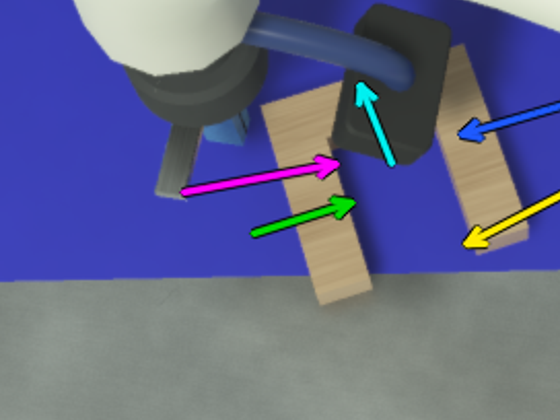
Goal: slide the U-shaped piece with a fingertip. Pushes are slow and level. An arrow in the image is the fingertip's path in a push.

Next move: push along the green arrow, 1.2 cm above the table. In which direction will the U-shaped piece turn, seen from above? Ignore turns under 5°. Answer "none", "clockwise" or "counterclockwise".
counterclockwise

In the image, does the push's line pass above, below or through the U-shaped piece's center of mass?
Below it

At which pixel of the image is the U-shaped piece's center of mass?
[388, 157]

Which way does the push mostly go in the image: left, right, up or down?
right

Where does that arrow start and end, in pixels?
From [253, 233] to [351, 202]
